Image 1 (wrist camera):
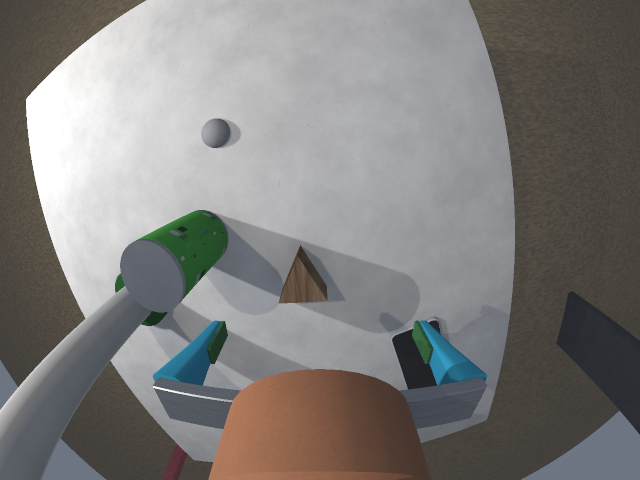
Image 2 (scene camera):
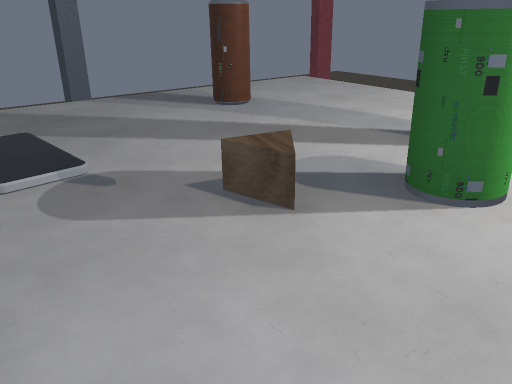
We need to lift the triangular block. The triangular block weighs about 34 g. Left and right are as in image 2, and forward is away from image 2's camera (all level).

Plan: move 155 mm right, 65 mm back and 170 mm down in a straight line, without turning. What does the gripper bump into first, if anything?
Nothing
